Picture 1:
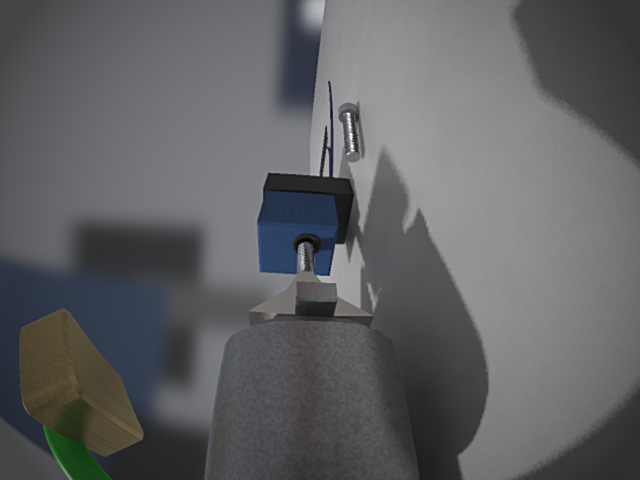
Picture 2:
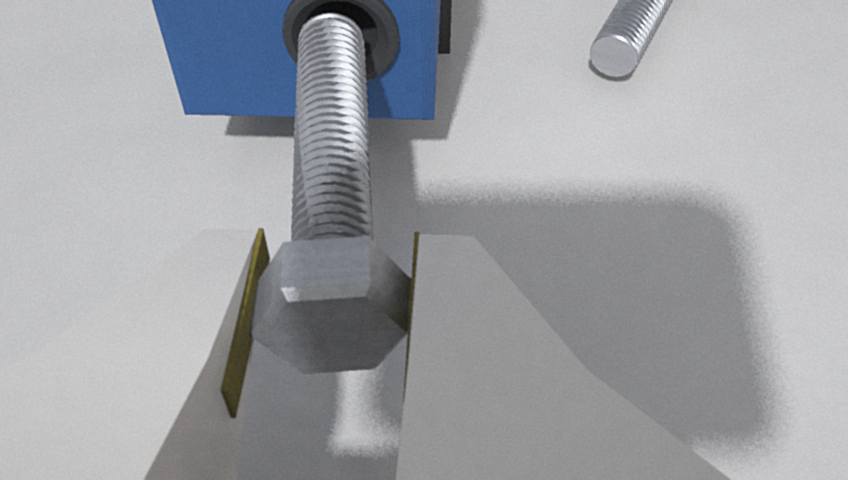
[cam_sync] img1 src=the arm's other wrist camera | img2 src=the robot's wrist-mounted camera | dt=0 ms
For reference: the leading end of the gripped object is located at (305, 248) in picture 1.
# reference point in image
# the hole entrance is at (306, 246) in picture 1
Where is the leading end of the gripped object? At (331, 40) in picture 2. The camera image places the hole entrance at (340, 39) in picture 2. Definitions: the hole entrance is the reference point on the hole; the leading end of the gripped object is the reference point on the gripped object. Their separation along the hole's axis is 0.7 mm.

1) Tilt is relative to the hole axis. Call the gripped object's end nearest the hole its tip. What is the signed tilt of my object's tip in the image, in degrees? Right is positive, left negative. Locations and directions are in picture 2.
-7°
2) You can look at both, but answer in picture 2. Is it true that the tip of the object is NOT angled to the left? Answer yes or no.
no
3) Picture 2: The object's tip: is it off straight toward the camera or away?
Away, by 2°.
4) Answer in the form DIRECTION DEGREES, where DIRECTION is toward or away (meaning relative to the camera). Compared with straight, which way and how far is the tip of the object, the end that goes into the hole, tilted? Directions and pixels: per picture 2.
away 2
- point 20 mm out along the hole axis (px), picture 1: (306, 268)
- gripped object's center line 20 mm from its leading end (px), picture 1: (305, 267)
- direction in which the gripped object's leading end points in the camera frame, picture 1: [-0.04, -0.52, 0.86]
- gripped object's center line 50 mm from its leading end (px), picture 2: (332, 305)
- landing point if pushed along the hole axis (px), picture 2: (331, 37)
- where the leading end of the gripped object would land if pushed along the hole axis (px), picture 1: (305, 247)
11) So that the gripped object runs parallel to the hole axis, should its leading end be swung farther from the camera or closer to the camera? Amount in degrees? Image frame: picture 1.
closer, 7°
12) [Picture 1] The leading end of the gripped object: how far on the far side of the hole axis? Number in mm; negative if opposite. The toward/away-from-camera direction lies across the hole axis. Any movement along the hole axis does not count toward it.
+1.2
